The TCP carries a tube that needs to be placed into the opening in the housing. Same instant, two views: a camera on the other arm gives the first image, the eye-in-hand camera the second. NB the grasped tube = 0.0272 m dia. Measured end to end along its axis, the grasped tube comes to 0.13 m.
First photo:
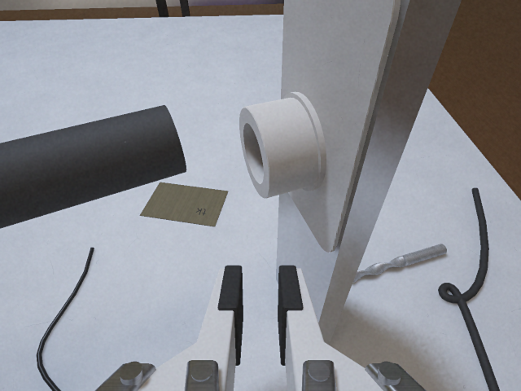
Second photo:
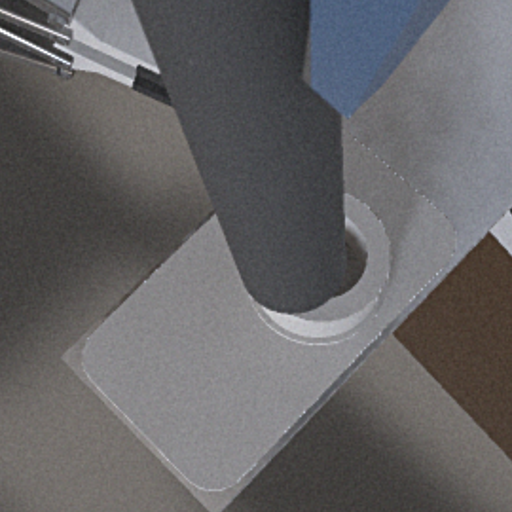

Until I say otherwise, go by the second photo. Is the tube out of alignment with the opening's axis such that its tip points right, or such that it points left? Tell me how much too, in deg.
5.3° right
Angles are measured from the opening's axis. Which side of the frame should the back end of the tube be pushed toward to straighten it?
Right
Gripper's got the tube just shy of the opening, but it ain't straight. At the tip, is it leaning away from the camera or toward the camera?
Toward
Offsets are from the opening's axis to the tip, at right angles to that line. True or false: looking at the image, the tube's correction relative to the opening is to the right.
True
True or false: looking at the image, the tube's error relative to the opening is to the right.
False
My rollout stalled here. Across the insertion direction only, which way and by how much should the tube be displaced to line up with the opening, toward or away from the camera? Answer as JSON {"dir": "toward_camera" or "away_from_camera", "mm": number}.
{"dir": "away_from_camera", "mm": 13}
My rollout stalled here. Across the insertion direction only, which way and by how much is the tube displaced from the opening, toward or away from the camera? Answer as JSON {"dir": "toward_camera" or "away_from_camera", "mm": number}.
{"dir": "toward_camera", "mm": 13}
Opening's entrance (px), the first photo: (252, 154)
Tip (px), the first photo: (175, 139)
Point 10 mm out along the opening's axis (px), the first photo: (231, 159)
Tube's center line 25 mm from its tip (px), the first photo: (109, 157)
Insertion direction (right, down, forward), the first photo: [0.94, -0.25, 0.23]
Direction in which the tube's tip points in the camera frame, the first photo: [0.90, -0.32, 0.31]
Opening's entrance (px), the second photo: (320, 254)
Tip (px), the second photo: (292, 263)
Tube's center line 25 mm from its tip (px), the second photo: (284, 225)
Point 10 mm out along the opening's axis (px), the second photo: (322, 243)
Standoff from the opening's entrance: 32 mm
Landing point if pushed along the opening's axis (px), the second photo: (290, 293)
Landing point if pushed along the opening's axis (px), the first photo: (250, 123)
